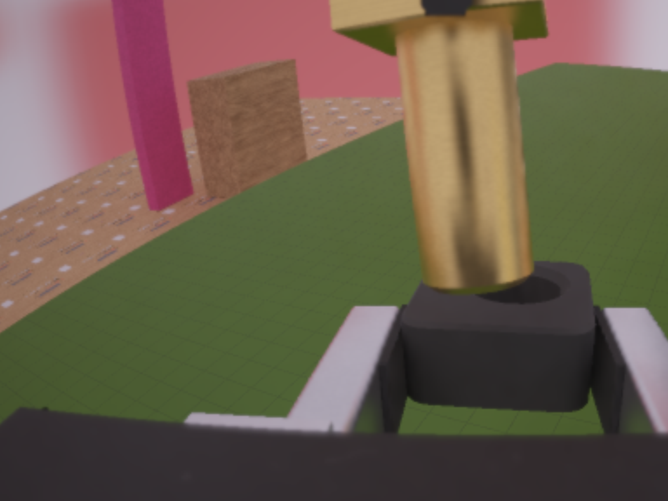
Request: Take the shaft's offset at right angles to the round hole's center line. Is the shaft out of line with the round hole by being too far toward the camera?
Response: Yes
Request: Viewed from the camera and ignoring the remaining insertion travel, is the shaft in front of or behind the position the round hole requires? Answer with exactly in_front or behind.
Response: in_front
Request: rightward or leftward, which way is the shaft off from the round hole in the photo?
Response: leftward
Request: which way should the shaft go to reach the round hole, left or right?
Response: right
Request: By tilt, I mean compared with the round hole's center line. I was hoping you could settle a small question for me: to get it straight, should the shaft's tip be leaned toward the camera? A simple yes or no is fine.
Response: No
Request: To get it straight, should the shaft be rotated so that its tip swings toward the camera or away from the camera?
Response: Away from the camera
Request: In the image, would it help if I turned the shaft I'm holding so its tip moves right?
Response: No
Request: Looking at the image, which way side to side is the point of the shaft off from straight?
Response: Right
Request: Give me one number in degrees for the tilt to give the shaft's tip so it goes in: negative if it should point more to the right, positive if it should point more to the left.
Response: +5.9°
